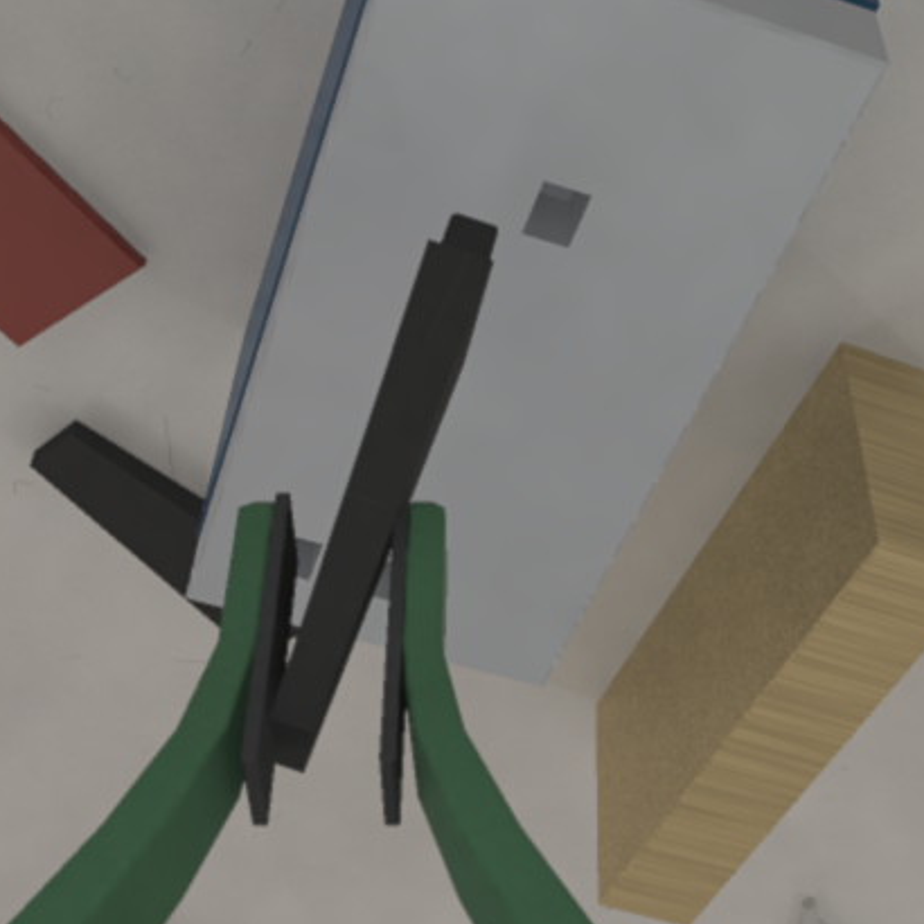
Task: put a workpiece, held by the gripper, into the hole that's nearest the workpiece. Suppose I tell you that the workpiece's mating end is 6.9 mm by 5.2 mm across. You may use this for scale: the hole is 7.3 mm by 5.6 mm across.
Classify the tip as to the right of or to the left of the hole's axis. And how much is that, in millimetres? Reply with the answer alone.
Left, 8.9 mm
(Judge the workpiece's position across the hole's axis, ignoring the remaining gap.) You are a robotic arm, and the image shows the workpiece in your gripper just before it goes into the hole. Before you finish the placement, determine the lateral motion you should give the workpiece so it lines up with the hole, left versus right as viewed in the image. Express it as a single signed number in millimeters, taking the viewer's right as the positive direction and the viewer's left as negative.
+8.9 mm
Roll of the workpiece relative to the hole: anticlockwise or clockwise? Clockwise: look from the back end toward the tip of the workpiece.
Anticlockwise
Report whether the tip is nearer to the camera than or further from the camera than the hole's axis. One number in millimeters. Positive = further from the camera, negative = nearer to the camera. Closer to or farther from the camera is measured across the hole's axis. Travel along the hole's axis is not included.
-2.2
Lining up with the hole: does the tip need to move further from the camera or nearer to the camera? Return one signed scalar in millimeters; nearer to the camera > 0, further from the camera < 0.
-2.2
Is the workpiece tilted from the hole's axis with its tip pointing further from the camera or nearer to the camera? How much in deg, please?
Nearer, 17 degrees
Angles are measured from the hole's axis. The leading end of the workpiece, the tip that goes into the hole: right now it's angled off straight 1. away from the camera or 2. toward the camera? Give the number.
2
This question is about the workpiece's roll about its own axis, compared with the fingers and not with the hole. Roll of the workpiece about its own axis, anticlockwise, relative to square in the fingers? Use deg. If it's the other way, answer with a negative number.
-10
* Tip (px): (472, 236)
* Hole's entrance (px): (556, 214)
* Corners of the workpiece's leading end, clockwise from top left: (455, 212), (496, 226), (487, 259), (447, 245)
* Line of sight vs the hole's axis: 34 degrees
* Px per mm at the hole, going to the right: 9.1
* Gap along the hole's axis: 7.9 mm
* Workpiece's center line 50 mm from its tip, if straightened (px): (444, 580)
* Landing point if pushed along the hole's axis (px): (475, 194)
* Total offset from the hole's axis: 9.2 mm
